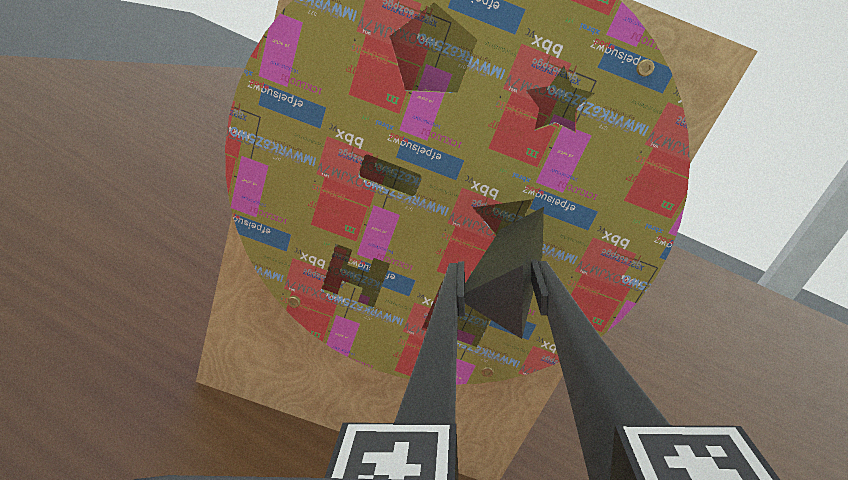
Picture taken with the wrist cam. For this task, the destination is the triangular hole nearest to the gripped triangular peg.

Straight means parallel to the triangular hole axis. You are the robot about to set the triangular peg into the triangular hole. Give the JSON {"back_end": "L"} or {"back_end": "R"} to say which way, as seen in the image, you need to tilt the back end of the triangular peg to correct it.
{"back_end": "R"}

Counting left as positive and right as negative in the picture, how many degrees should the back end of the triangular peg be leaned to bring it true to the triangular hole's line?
-9°

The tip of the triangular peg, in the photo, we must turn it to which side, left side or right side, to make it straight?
left

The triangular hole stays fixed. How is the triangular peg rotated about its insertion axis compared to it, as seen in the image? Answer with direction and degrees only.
counterclockwise 23 degrees

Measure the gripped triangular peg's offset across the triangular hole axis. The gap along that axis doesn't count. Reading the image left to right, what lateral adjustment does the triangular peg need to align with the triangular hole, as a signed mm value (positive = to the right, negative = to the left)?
-9.1 mm

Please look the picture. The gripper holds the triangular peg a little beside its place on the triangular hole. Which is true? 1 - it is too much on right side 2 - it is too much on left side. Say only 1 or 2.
1

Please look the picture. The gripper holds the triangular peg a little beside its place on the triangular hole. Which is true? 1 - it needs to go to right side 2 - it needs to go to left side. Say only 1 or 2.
2

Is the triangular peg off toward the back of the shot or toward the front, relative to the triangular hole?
Toward the back

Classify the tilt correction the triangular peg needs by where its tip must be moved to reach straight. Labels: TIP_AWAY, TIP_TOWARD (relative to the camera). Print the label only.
TIP_TOWARD

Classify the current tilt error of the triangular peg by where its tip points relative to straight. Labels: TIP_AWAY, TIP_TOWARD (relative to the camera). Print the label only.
TIP_AWAY
